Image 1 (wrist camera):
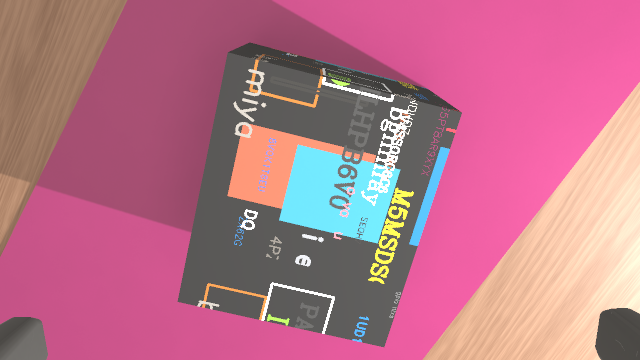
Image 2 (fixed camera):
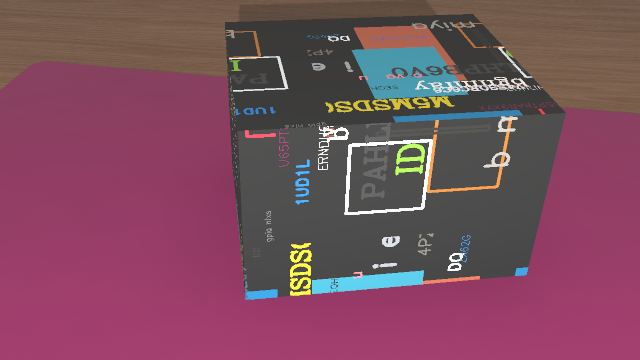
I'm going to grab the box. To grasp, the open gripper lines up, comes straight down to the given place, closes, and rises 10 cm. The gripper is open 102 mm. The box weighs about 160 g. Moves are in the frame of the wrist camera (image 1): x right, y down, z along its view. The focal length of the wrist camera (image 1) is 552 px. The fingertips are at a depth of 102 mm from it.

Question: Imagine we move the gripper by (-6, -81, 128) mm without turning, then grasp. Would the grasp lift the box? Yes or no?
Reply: No
